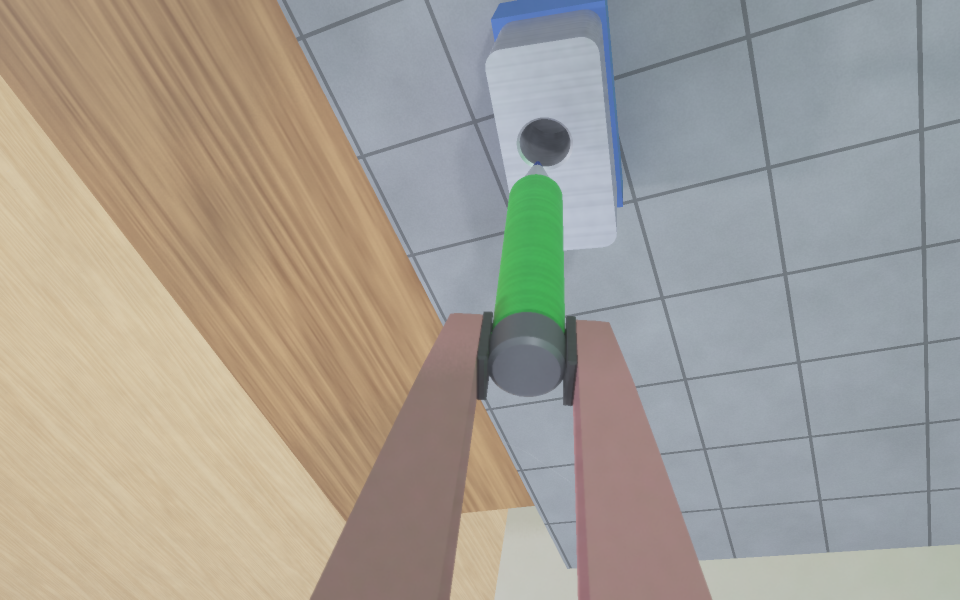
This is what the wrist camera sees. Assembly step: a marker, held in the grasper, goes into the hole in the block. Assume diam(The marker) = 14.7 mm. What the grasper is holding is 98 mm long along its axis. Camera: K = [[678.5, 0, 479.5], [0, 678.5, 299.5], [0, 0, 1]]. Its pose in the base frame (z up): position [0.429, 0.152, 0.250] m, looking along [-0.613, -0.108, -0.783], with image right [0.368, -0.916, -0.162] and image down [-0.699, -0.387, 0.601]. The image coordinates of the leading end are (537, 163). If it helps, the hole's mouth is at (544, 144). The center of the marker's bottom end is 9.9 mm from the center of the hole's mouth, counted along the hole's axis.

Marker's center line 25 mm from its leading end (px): (535, 199)
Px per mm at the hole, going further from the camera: 3.0
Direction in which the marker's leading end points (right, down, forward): [0.09, -0.56, 0.82]
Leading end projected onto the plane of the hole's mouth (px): (540, 149)

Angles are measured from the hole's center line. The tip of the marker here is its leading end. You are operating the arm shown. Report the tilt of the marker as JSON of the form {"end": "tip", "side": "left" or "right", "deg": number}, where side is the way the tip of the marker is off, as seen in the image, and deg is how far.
{"end": "tip", "side": "left", "deg": 4}

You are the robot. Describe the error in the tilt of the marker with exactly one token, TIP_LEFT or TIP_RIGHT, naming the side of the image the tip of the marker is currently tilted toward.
TIP_LEFT

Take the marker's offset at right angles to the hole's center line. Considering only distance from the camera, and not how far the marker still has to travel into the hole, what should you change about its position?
Move it closer to the camera

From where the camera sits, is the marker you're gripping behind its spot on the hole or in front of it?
Behind

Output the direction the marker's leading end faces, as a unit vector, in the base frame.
[-0.08, 0.05, -1.00]

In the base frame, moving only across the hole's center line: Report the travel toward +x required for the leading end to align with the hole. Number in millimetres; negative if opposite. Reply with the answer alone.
2.1

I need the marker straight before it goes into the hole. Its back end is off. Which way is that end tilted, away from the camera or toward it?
Toward the camera.

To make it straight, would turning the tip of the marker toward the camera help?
Yes

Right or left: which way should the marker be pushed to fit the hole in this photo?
It should be pushed to the right.

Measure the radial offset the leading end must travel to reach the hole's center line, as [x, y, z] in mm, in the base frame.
[2.1, -0.4, 0.0]
